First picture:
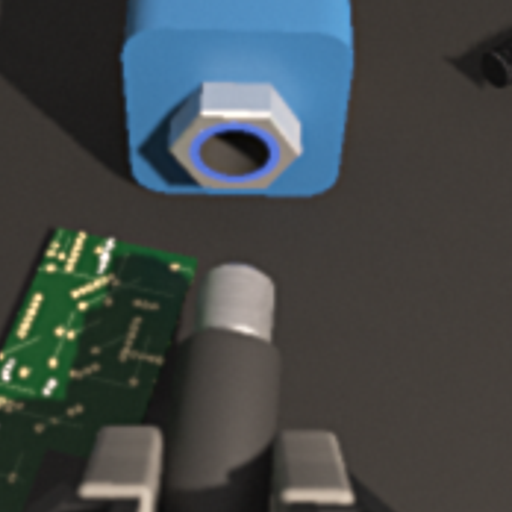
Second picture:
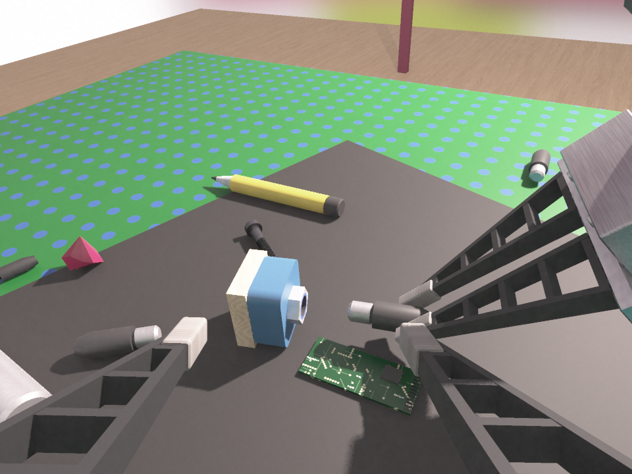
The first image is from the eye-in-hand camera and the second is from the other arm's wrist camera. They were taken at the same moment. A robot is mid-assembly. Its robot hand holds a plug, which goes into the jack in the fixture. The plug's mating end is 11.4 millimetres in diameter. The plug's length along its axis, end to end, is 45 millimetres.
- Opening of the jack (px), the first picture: x=234, y=153
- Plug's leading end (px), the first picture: x=237, y=279
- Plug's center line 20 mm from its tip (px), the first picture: x=225, y=394
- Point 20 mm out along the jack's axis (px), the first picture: x=232, y=251
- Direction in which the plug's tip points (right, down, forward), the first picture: [0.08, -0.77, 0.64]
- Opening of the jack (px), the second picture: x=303, y=305
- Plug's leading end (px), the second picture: x=349, y=310
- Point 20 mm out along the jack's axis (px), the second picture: x=339, y=310
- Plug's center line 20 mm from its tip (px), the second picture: x=385, y=316
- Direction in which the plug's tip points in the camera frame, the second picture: [-0.96, -0.11, 0.28]
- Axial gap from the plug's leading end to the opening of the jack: 25.4 mm
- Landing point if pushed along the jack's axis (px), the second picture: x=304, y=304
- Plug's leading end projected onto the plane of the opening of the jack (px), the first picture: x=240, y=152
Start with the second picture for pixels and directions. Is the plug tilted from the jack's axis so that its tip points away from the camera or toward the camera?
Away
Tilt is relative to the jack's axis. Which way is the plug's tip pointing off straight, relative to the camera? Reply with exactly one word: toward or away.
away
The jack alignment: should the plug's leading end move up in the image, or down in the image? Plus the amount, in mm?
Down, 0.7 mm
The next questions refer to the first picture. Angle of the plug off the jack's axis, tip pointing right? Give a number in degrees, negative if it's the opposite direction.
4
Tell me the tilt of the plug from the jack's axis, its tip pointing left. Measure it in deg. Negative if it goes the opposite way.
-4
